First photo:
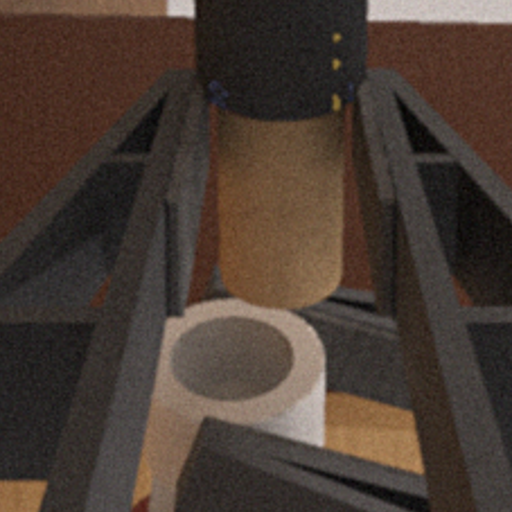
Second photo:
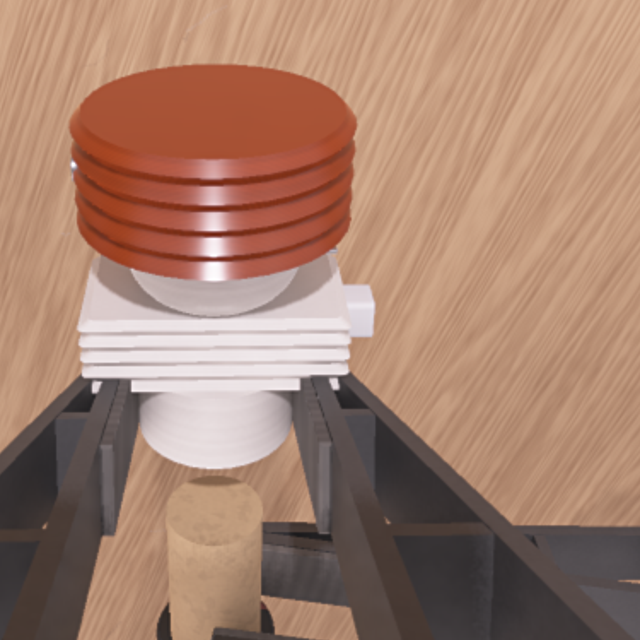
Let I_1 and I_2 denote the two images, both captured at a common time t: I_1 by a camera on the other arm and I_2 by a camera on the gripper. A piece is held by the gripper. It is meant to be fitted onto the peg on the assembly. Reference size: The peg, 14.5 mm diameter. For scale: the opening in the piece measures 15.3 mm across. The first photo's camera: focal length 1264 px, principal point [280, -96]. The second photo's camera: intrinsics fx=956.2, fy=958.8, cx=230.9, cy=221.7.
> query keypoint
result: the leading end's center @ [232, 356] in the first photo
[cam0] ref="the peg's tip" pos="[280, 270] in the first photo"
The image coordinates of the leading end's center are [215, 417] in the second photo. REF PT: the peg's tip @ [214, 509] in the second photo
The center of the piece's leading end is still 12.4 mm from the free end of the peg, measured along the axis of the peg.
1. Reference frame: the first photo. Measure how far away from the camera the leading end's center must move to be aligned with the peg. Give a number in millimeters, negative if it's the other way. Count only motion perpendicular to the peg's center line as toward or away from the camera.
0.2
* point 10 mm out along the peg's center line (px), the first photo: [280, 338]
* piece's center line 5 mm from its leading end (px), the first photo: [232, 389]
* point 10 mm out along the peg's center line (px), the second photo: [213, 457]
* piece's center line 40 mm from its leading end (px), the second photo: [213, 172]
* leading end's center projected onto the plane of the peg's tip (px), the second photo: [216, 480]
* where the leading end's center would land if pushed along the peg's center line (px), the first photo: [230, 272]
